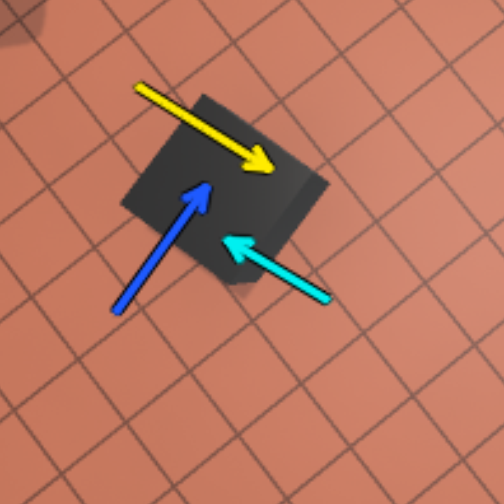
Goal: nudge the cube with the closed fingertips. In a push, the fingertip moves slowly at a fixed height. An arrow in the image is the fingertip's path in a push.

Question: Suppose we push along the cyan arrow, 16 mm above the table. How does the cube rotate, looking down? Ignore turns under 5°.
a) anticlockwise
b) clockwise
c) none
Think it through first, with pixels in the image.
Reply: The push goes from (326, 299) to (228, 240).
In the image, it goes mostly left.
The center of mass is at (232, 192).
The push's line passes below the center of mass.
Pushing left, below the center of mass, turns it clockwise.
Answer: b
